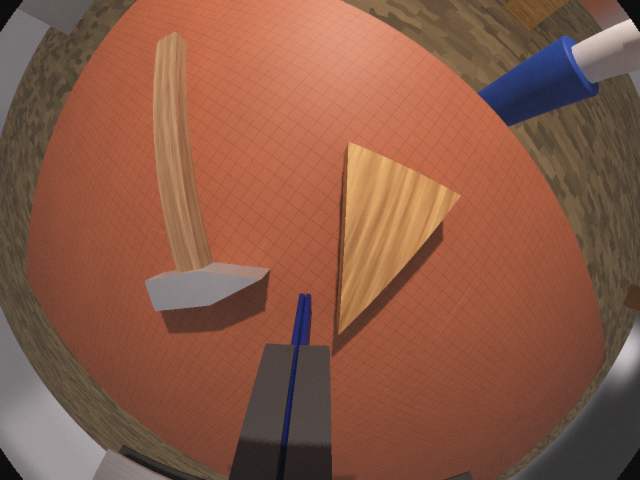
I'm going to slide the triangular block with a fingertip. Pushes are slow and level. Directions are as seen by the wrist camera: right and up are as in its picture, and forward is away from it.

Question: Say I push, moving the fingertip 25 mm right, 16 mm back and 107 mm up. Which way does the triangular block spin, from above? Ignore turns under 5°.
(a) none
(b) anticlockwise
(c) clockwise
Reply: a
